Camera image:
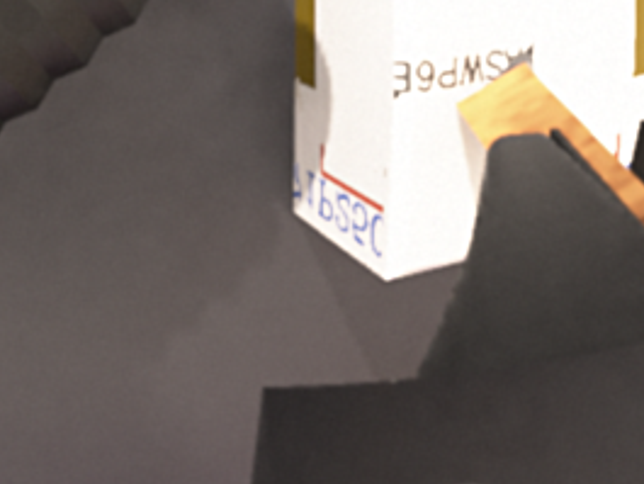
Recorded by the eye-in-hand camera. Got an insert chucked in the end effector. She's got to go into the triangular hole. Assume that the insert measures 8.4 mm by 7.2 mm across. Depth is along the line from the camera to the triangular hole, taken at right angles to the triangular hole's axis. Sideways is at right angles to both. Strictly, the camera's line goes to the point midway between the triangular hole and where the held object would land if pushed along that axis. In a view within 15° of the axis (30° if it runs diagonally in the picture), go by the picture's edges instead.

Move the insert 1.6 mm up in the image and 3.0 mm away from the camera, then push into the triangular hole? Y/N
No. Tilt the insert's rear end 17° up in the image and 12° away from the camera, pivoting on its tip. Then make that move, and guide it straight in.
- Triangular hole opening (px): (513, 88)
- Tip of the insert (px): (496, 99)
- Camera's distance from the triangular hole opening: 9.1 cm
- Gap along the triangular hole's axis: 1.3 mm
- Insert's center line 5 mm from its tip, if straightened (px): (527, 108)
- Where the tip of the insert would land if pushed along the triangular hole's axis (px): (489, 97)
